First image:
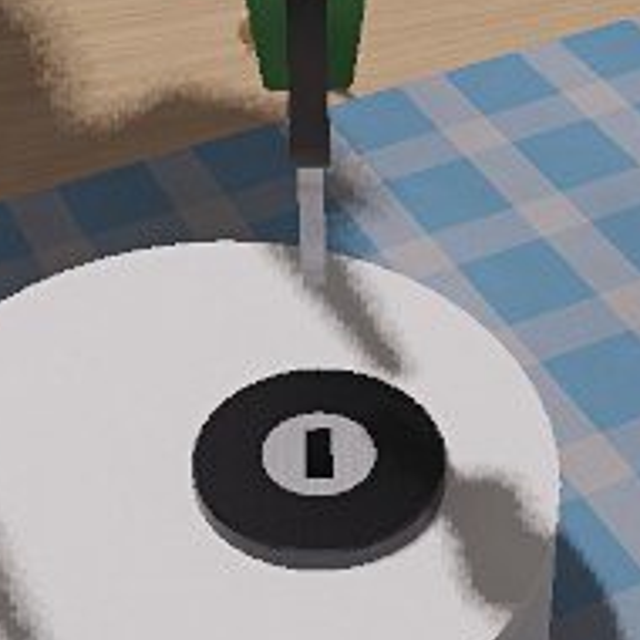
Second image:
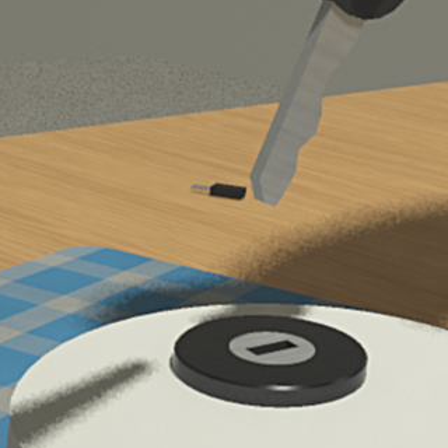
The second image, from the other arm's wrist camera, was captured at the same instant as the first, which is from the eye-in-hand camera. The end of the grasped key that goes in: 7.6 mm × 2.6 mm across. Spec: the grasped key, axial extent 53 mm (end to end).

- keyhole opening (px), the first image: [318, 453]
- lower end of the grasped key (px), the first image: [313, 275]
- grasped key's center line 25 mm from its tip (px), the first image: [310, 158]
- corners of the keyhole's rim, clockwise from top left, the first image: [304, 429], [332, 428], [333, 478], [304, 479]
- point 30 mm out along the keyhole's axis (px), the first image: [312, 260]
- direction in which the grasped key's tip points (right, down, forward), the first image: [0.03, 0.56, 0.82]
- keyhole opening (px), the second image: [272, 347]
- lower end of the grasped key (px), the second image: [264, 202]
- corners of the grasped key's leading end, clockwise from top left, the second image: [254, 198], [265, 202], [275, 206], [264, 202]
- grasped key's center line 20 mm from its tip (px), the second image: [313, 84]
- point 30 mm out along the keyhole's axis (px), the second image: [291, 163]
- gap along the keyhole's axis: 24.1 mm
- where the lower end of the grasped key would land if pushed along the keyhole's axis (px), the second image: [249, 352]
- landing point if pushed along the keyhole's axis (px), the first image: [318, 427]
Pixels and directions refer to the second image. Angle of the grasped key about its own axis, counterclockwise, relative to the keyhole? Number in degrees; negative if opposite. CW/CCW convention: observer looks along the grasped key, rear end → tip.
1
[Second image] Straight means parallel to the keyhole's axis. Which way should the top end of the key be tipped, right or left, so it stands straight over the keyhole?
It should be tipped left.
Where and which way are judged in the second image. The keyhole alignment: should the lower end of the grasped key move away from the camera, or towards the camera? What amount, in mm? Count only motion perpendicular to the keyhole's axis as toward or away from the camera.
2.7 mm away
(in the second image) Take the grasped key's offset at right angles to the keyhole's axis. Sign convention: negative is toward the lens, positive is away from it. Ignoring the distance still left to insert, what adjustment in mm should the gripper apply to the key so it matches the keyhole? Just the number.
2.7
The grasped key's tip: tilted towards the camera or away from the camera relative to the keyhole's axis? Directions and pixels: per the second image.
towards
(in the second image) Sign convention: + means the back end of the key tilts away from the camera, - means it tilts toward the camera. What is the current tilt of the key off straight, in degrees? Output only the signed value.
+14
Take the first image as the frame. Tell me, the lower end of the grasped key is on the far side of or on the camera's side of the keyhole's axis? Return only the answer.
far side
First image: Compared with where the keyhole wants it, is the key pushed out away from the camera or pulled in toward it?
Pushed out
